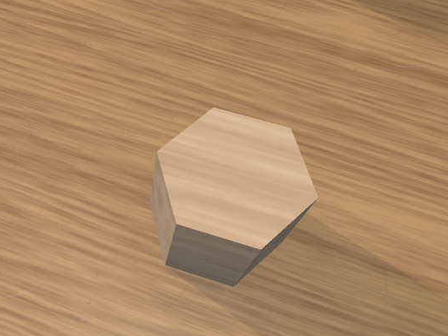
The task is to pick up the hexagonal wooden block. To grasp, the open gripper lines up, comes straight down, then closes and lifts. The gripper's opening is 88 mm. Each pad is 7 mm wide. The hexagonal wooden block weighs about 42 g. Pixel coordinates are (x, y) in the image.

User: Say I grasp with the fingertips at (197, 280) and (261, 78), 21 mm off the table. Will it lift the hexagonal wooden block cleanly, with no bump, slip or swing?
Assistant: Yes.
